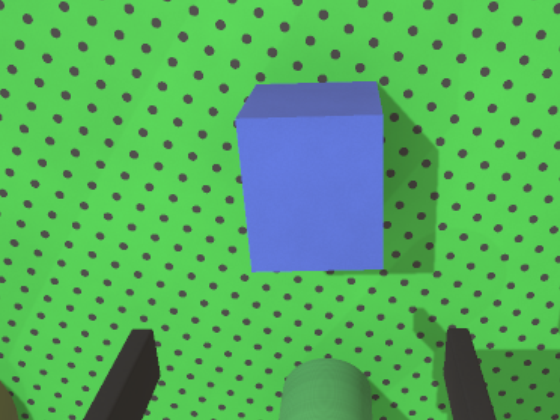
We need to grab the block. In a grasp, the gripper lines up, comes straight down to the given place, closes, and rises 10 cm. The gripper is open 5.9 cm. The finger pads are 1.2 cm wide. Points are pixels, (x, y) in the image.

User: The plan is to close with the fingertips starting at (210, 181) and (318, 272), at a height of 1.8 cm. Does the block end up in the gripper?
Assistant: No
